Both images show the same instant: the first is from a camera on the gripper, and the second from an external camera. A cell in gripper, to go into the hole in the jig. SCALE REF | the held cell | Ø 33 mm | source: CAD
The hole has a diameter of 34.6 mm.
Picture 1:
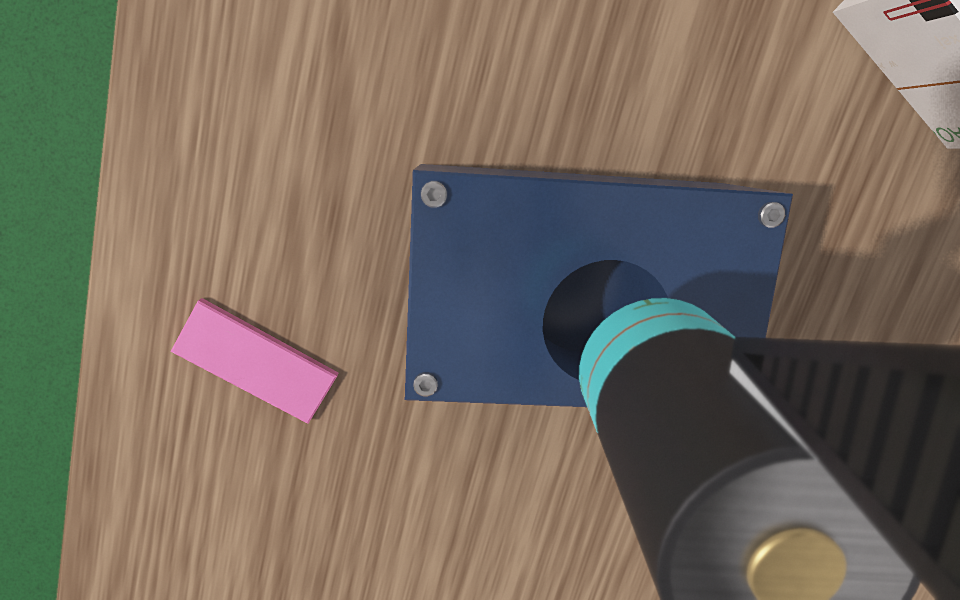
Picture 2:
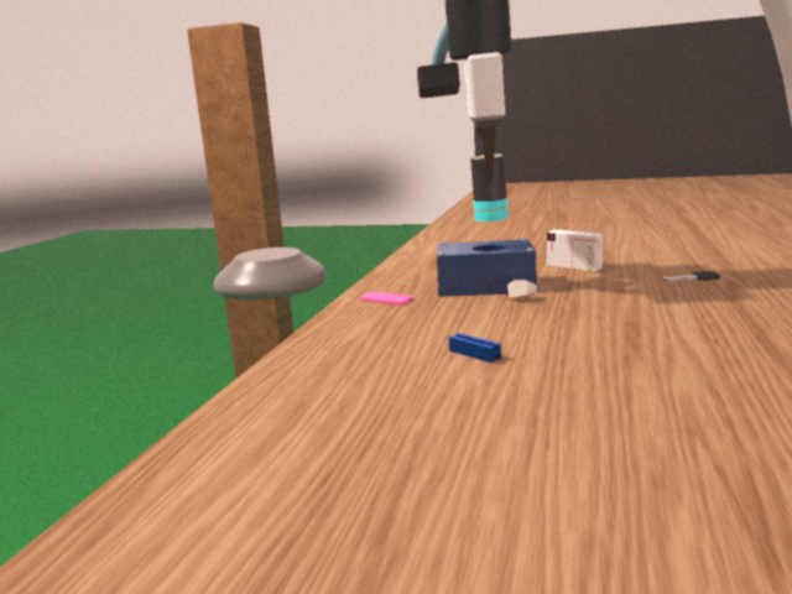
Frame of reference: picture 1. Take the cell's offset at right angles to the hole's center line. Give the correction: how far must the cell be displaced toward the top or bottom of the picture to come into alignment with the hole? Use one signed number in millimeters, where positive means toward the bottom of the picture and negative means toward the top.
-1.4 mm

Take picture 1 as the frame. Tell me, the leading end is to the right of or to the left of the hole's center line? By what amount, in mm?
right, 2.8 mm

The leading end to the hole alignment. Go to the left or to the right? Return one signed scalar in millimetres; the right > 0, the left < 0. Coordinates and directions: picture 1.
-2.8

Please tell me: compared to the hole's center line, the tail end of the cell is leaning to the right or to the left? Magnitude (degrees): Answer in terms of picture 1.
left, 3 degrees

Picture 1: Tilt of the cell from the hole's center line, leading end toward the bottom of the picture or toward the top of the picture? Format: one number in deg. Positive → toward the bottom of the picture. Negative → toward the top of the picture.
-2

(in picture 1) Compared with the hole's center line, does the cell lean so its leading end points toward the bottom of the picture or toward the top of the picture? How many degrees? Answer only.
up, 2 degrees
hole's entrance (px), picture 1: (607, 323)
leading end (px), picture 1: (654, 370)
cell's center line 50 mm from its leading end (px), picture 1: (754, 511)
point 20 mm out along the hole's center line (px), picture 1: (628, 348)
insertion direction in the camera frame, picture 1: [-0.05, -0.25, 0.97]
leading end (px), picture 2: (491, 218)
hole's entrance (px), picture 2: (489, 248)
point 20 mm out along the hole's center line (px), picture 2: (488, 228)
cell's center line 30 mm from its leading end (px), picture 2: (489, 188)
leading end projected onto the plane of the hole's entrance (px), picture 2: (492, 248)
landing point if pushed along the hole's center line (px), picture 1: (617, 328)

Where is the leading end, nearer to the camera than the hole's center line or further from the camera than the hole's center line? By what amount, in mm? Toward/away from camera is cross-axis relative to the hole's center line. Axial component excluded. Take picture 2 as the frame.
nearer, 1.0 mm

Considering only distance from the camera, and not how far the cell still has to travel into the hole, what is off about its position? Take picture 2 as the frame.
It is too close to the camera
